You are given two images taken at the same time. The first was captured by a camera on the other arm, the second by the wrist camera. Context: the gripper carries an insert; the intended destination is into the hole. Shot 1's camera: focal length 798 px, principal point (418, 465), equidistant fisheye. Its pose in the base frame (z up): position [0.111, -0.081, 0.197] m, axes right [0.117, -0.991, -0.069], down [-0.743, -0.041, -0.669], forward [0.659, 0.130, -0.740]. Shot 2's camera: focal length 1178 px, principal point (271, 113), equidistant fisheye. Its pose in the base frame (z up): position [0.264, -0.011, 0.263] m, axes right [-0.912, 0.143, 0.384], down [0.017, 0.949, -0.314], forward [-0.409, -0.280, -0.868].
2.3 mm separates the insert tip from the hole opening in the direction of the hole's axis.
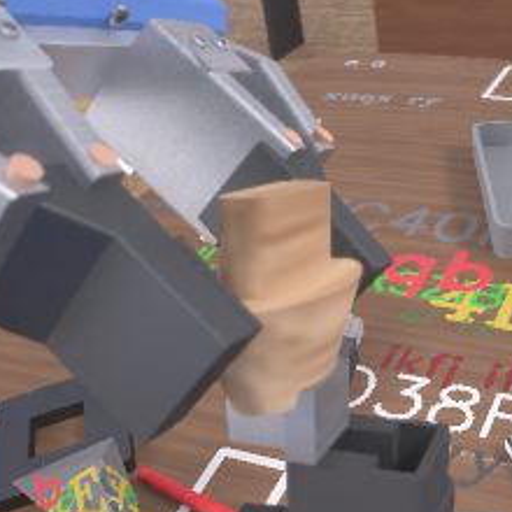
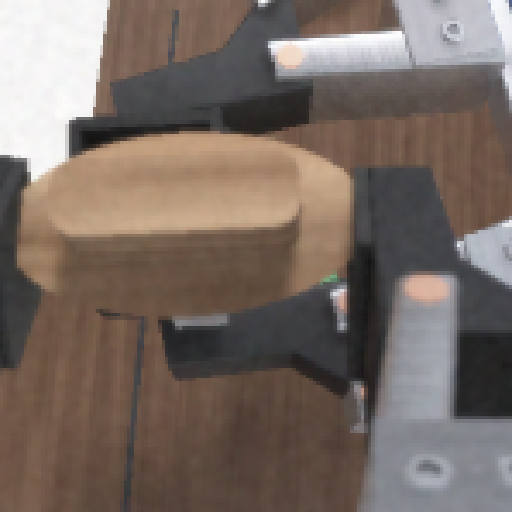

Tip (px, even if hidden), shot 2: (201, 267)
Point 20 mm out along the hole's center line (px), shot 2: (130, 150)
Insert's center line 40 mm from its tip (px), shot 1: (278, 208)
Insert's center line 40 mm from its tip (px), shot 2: (175, 199)
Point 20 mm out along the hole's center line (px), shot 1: (372, 335)
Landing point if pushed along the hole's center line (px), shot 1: (285, 452)
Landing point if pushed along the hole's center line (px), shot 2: (202, 271)
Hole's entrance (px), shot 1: (371, 442)

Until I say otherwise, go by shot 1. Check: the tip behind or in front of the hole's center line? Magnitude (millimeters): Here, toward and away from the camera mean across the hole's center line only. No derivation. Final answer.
In front, 3.3 mm

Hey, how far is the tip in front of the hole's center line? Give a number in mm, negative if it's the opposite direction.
3.3

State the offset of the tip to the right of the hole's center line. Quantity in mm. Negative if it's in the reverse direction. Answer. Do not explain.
-15.4

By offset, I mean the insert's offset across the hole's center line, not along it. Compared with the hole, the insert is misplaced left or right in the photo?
Left
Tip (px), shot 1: (284, 439)
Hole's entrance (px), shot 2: (146, 188)

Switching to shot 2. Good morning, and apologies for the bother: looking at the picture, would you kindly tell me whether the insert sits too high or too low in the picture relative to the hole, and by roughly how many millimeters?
Too low, by 13.0 mm

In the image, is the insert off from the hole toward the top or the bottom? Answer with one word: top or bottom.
bottom
